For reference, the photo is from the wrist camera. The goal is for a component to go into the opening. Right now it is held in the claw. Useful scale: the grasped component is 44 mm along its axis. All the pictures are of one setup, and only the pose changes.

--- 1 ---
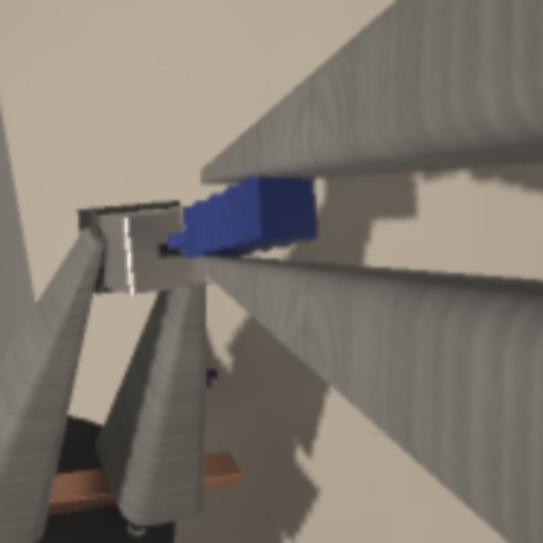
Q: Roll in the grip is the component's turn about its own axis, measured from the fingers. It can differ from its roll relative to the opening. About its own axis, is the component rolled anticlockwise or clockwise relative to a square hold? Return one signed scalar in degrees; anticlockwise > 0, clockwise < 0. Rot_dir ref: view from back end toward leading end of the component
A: 0
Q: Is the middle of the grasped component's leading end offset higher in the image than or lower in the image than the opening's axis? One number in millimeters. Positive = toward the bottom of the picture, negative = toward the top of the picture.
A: -1.8
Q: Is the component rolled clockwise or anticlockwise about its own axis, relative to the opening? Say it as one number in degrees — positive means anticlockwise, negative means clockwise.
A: -7
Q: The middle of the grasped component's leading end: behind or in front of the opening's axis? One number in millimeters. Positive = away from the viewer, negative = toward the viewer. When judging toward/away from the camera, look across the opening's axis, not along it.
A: -0.2
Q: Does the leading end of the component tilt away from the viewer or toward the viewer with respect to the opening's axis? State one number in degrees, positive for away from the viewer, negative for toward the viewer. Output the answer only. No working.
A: 7
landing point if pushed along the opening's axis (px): [171, 241]
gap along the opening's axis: 4.8 mm

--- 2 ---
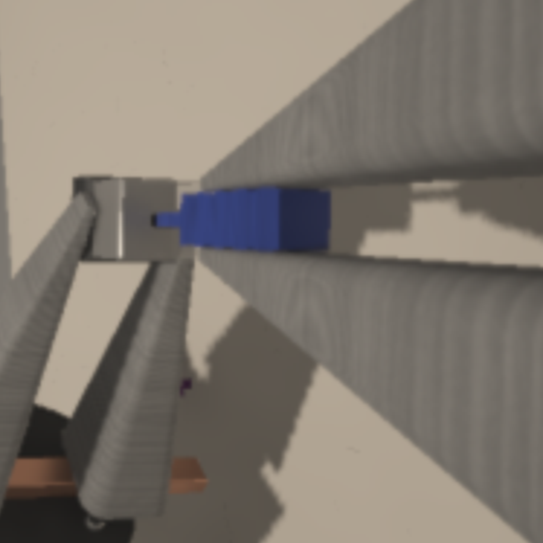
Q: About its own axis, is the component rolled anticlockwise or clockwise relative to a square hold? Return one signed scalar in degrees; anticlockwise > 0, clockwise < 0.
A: 0
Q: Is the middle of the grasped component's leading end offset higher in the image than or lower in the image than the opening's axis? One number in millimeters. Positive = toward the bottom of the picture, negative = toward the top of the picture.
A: 0.0
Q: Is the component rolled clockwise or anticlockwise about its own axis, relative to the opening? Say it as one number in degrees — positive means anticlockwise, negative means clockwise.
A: 0
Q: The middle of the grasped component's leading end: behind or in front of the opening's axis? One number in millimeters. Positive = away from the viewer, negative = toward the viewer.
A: 0.0
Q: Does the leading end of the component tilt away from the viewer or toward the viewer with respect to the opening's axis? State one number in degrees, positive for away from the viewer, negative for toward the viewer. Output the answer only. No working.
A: 0
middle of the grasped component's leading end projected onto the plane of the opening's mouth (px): [164, 220]
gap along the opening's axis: 2.2 mm

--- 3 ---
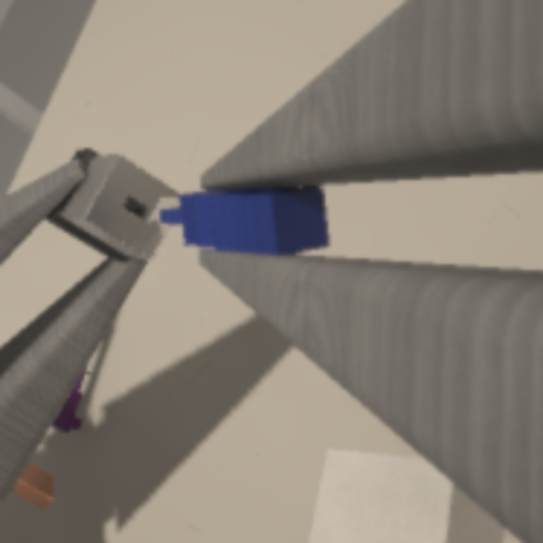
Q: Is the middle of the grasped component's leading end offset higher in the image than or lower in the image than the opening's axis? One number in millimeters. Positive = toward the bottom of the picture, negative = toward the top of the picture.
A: 1.0
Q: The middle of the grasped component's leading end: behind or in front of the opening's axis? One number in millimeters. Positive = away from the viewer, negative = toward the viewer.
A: 1.0
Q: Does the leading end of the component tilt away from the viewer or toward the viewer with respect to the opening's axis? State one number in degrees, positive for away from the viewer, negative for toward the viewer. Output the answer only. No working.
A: 2
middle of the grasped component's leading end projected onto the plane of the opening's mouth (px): [140, 212]
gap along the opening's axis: 15.3 mm

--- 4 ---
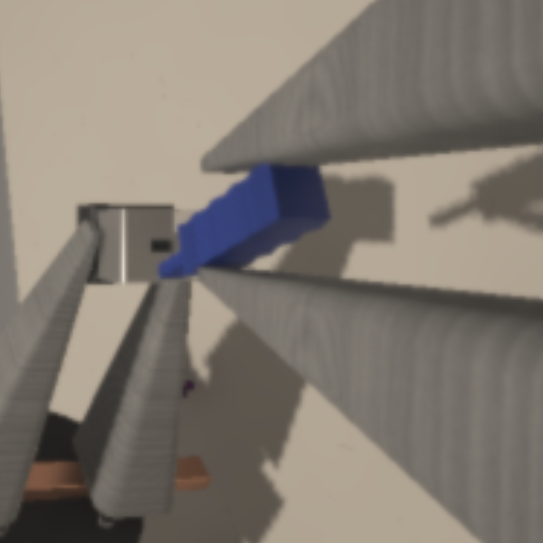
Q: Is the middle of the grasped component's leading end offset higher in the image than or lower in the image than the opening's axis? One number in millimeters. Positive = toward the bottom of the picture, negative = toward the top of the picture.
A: 5.3
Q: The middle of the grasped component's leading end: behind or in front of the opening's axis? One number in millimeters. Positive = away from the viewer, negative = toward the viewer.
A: -5.4
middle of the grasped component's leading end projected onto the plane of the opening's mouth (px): [138, 267]
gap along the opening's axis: 15.7 mm

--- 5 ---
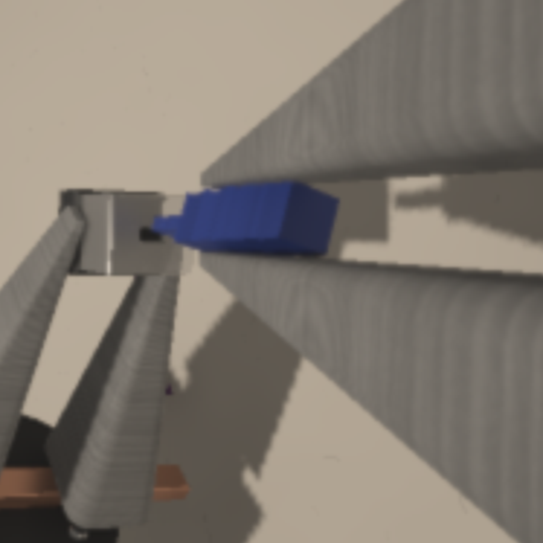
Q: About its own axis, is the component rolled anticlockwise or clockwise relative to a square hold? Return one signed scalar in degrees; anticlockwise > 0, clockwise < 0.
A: -17
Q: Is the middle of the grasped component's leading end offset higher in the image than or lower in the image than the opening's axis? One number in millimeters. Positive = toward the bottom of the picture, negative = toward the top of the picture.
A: -1.5
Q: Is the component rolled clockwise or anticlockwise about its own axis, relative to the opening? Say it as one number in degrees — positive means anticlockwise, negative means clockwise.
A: -17
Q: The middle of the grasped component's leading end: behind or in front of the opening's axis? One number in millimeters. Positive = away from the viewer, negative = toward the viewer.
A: 0.7
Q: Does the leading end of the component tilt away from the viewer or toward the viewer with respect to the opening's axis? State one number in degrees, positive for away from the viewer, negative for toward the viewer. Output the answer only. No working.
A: 0
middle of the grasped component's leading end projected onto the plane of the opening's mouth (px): [156, 227]
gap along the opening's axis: 3.9 mm

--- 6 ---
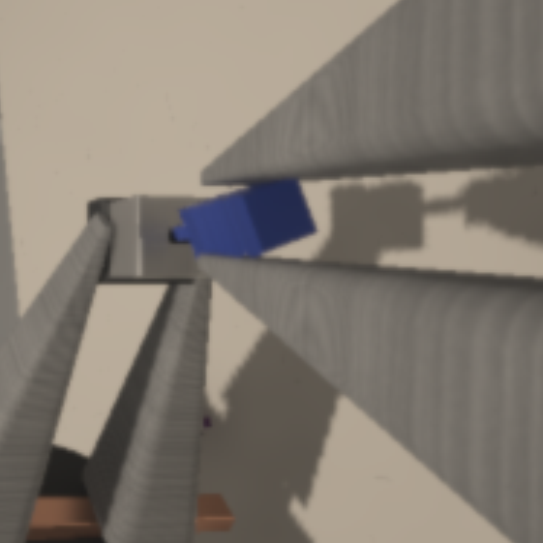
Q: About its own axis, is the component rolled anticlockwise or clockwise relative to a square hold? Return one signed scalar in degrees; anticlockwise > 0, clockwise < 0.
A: 22
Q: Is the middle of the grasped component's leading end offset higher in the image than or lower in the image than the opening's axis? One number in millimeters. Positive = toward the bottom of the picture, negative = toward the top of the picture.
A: -1.1
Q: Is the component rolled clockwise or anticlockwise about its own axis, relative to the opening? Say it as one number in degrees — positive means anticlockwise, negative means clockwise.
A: 21
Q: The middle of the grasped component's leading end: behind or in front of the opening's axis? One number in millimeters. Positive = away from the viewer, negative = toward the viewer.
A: 0.6
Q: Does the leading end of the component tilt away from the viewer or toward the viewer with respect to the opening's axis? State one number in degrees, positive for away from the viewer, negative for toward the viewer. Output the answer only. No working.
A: 10
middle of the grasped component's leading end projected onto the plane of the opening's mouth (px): [183, 230]
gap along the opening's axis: 1.8 mm

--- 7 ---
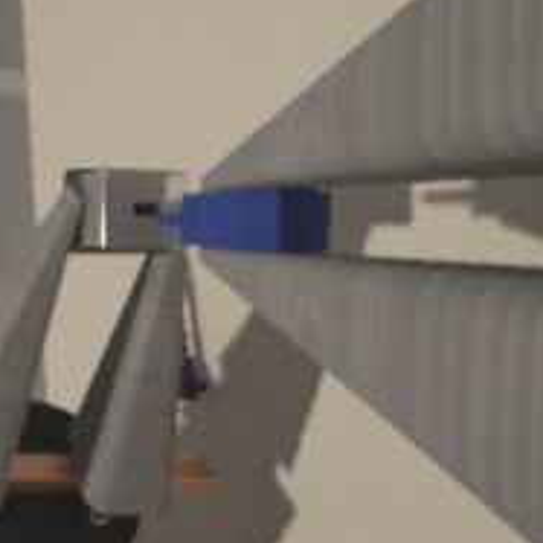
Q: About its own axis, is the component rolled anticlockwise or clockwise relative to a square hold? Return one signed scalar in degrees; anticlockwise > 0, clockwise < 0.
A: 0
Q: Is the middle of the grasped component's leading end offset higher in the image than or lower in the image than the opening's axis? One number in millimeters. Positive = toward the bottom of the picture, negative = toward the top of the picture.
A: 2.7
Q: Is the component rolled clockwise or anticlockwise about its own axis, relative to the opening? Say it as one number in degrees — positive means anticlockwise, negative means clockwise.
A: 0
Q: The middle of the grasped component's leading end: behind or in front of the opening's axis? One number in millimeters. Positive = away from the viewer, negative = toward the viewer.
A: 2.5
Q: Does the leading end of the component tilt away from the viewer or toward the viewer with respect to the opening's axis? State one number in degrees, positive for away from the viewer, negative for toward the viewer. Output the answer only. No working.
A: -4
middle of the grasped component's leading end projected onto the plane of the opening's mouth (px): [159, 220]
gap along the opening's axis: 5.0 mm

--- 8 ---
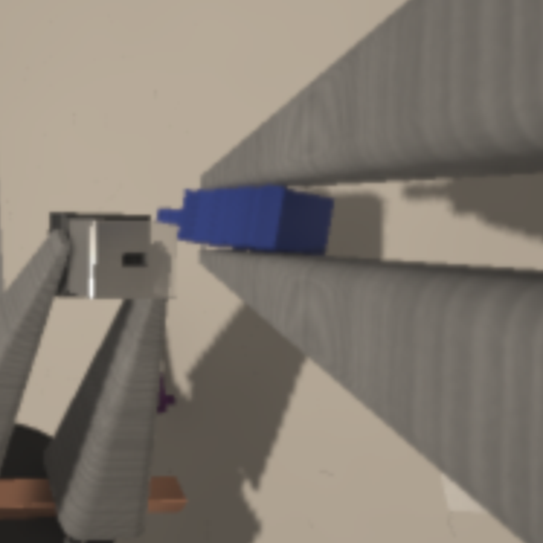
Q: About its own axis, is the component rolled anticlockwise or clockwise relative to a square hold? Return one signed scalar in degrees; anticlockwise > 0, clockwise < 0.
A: -9
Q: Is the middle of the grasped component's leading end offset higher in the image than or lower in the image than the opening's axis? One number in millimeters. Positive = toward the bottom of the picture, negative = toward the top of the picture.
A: -9.3
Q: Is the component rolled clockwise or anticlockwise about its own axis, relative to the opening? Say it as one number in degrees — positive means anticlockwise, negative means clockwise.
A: -9
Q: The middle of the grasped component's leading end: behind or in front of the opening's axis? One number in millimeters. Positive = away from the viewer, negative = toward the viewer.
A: 3.4
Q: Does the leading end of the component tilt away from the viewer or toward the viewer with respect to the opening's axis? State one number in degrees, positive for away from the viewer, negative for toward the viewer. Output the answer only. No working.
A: 0
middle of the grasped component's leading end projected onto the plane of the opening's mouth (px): [153, 217]
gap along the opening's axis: 7.3 mm
